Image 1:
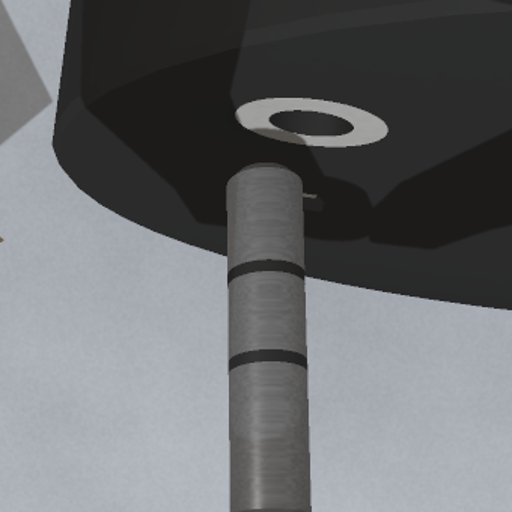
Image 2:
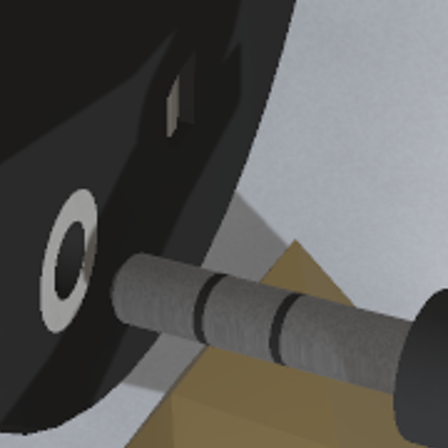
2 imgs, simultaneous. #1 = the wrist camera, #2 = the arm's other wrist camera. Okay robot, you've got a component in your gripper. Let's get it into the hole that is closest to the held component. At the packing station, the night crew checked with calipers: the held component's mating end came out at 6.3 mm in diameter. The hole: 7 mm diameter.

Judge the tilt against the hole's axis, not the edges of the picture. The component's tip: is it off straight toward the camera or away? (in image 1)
Away, by 14.7°.

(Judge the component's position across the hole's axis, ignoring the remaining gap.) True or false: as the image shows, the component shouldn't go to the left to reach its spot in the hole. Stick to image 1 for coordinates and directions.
True

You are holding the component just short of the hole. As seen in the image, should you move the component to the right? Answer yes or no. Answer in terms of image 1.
Yes

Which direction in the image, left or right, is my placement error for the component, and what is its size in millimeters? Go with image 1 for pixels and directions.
Left, 3.3 mm

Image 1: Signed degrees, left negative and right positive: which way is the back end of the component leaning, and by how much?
+8.4°

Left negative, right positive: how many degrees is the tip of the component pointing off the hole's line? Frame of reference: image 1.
-8.4°

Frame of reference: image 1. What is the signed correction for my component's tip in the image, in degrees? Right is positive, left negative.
8.4°

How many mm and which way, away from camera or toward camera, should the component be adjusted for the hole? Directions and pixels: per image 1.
2.2 mm toward the camera.

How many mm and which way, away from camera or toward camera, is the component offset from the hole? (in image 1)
2.2 mm away from the camera.
